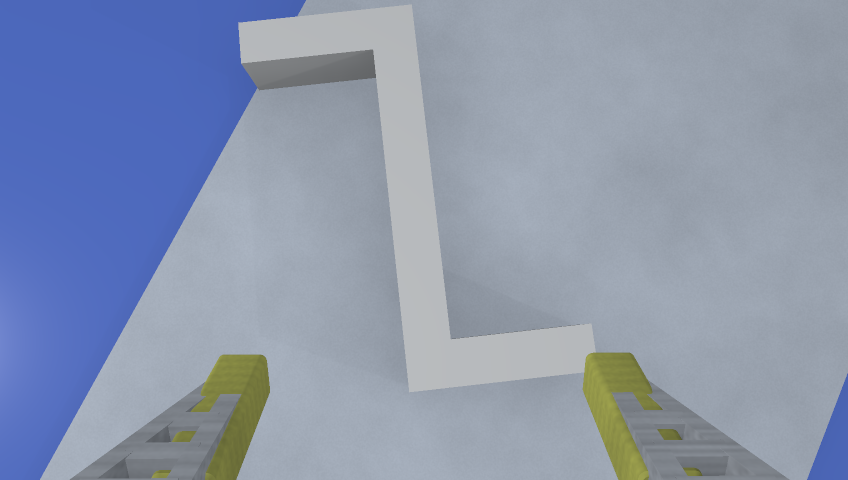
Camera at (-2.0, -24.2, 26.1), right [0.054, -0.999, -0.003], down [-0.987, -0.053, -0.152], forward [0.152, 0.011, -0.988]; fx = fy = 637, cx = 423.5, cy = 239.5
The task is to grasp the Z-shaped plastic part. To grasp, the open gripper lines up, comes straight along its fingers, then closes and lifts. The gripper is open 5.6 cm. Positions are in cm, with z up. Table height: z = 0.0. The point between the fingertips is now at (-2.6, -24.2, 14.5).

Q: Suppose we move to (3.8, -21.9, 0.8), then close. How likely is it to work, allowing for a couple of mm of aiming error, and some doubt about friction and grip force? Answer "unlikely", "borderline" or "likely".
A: likely
